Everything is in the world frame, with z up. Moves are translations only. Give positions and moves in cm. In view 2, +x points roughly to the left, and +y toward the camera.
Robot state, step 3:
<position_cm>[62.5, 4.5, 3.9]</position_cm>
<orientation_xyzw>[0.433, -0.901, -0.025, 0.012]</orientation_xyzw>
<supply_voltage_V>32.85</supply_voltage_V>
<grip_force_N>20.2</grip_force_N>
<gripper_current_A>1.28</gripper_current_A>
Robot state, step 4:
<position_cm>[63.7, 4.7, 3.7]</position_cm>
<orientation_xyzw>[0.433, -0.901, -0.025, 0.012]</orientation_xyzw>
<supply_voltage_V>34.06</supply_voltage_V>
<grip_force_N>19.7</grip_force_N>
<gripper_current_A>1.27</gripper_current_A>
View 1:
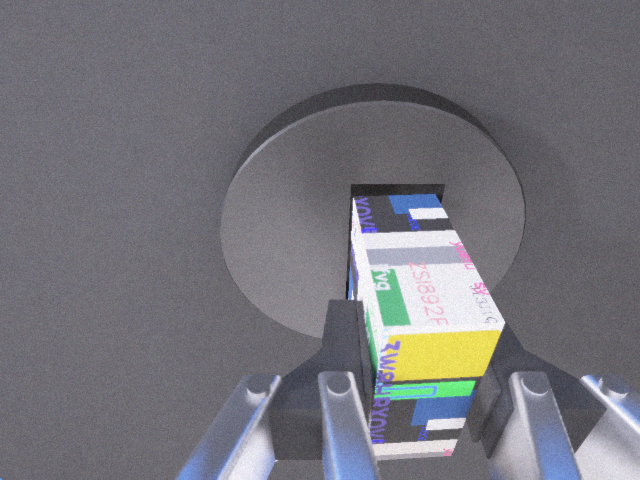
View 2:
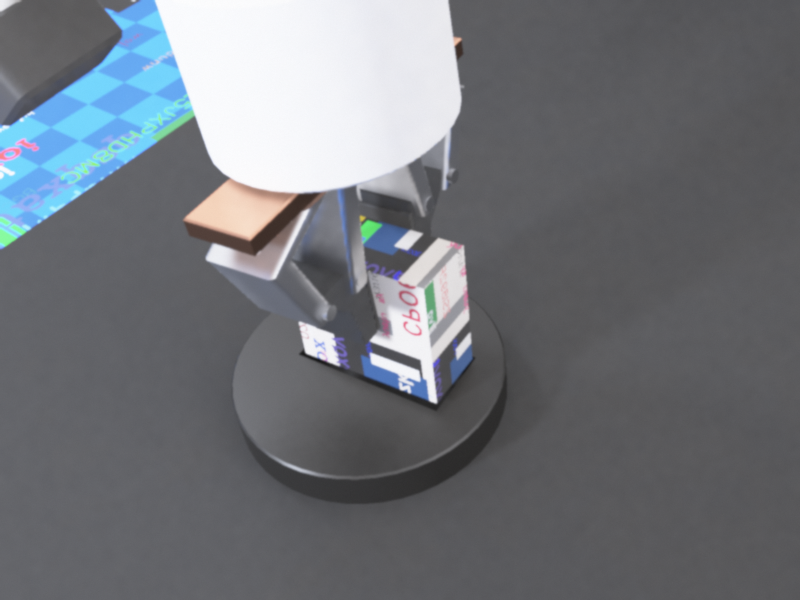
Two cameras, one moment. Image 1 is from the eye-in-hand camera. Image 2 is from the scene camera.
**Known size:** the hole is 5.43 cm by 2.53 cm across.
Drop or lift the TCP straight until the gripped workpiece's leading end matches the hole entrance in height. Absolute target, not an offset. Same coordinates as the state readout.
[63.7, 4.7, 3.5]
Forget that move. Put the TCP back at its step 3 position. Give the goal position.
[62.5, 4.5, 3.9]
